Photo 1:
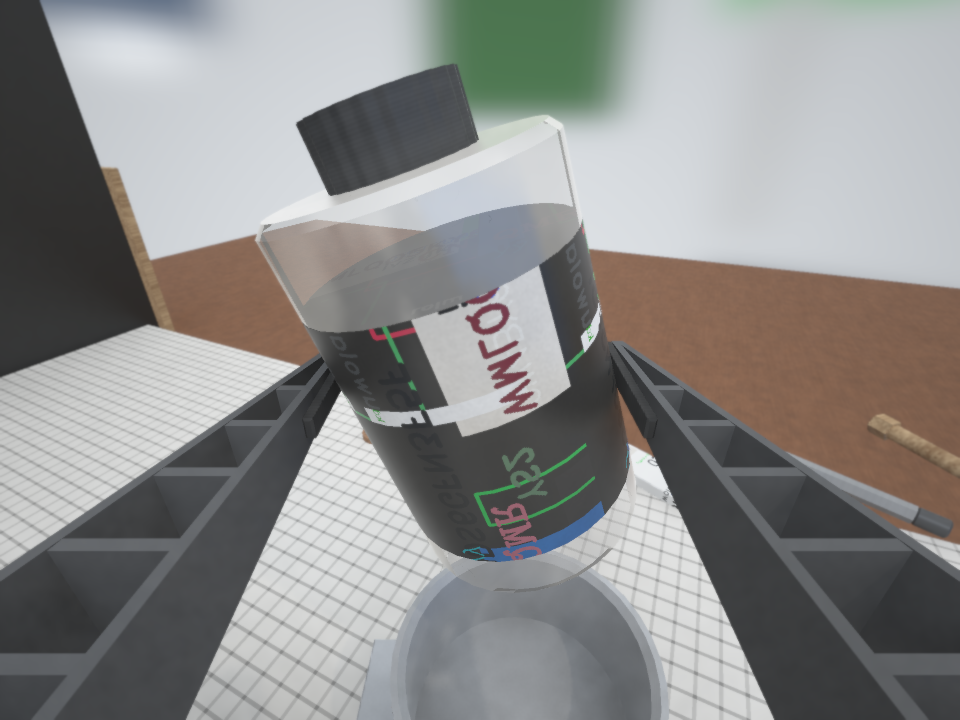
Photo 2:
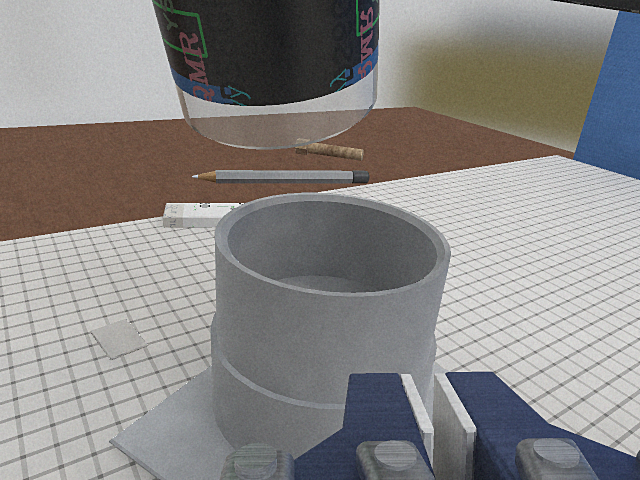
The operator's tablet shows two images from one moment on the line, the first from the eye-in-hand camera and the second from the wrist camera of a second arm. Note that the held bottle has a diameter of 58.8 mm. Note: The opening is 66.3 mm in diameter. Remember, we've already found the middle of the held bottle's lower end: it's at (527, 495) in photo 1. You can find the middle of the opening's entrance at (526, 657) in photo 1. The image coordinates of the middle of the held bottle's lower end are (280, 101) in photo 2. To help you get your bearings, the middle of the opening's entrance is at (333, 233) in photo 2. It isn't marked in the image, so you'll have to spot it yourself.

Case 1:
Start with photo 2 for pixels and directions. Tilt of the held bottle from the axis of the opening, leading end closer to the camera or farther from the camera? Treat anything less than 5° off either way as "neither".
farther

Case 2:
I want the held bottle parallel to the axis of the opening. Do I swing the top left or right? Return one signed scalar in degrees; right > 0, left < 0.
+8

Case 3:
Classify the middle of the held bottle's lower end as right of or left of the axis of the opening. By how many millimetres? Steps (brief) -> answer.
Leading end at (280, 101), opening at (333, 233)
Gap along the axis ≈ 37.4 mm
Pushed straight in, it lands at (276, 214)
Its miss has a component of 57.7 px left
Scale that way ≈ 3.04 px/mm
Offset = 57.7 / 3.04 = 19.0 mm
Answer: 19.0 mm left

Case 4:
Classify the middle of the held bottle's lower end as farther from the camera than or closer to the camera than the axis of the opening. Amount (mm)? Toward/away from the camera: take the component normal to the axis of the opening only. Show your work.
Photo 2: leading end at (280, 101), opening at (333, 233)
Photo 1: leading end at (527, 495), opening at (526, 657)
Let g be the gap along the axis, d the offset away from photo 2's camera, and s the offset to the right in photo 2
s ≈ -19.0 mm
In photo 2 it looks 38.7 mm out along the axis: 0.91 g + 0.42 d + 0.03 s = 38.7
In photo 1 it looks -3.3 mm across the axis (right is positive): 0.74 d + 0.67 s = -3.3
Solving: g = 37.3 mm, d = 12.7 mm
Answer: 12.7 mm farther
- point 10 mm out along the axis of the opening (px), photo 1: (527, 635)
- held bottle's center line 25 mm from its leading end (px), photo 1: (502, 428)
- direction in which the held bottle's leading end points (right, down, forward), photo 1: [0.31, 0.82, 0.48]
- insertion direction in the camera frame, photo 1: [0.00, 0.88, 0.47]
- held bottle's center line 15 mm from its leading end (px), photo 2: (274, 53)
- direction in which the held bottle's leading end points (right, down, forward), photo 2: [0.06, 0.74, 0.67]
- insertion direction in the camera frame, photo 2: [-0.08, 0.90, 0.43]
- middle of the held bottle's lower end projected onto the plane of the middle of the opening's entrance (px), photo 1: (522, 582)

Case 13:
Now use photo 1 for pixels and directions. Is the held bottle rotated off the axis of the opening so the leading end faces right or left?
right

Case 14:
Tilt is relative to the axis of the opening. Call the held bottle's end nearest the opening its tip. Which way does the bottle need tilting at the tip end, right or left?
Left
